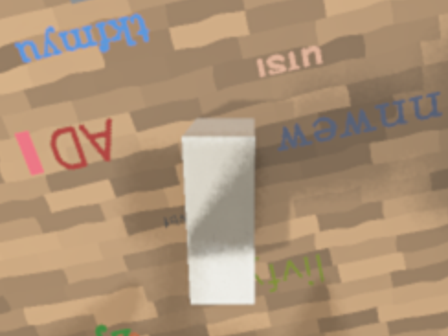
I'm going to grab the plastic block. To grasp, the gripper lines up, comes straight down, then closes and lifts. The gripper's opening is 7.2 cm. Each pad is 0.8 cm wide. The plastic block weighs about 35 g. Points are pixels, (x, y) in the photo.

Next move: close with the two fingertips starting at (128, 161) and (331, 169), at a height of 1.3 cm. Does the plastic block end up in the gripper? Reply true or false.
true
